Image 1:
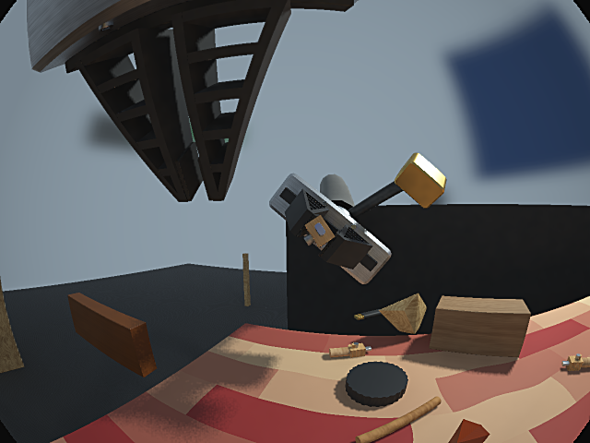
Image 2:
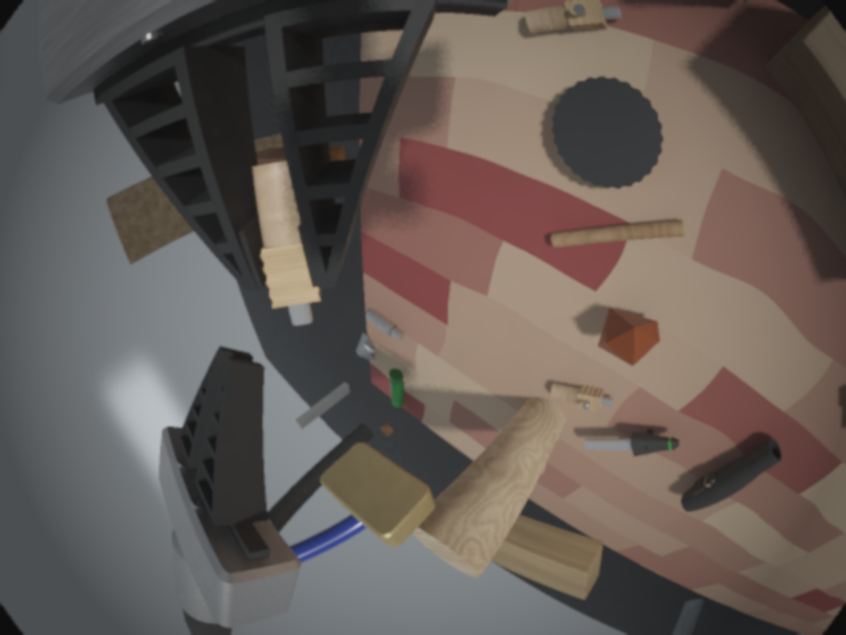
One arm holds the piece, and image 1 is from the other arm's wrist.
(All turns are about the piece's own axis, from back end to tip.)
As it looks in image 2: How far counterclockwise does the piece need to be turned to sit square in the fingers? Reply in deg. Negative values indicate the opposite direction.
-17

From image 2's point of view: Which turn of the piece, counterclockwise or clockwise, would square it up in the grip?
clockwise

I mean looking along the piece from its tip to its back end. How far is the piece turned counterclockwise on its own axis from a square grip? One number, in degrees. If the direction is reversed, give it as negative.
-17
